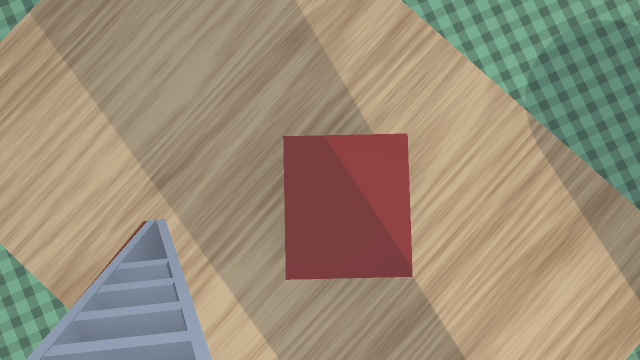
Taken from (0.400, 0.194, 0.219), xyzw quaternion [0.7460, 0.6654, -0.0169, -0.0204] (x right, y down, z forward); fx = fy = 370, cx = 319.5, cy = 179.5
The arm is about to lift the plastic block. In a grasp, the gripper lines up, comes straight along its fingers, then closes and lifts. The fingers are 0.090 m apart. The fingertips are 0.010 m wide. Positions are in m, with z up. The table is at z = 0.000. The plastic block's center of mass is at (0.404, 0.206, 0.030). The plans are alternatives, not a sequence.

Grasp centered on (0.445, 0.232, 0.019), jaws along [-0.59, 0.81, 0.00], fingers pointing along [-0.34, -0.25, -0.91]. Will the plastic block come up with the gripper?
No

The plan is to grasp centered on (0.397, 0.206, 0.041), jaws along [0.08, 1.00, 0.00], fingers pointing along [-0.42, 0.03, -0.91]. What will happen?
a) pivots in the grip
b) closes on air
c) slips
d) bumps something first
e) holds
e

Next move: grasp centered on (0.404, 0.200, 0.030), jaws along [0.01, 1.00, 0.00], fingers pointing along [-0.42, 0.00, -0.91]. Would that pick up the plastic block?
Yes

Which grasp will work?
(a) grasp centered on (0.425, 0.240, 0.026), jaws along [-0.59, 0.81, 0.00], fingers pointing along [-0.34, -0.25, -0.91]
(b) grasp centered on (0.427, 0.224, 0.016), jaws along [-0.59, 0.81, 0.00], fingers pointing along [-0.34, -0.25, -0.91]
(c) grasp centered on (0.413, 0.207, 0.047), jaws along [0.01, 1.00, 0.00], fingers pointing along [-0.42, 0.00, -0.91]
(c)

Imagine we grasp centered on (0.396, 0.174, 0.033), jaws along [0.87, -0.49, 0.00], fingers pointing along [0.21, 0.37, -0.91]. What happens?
It slips out as the fingers close.

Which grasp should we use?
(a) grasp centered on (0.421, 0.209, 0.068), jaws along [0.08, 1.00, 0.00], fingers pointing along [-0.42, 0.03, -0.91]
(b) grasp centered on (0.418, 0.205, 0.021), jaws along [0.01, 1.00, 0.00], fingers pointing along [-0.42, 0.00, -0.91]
(b)

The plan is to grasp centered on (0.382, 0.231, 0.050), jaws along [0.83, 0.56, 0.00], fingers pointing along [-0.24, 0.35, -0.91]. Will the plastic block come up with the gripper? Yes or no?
No
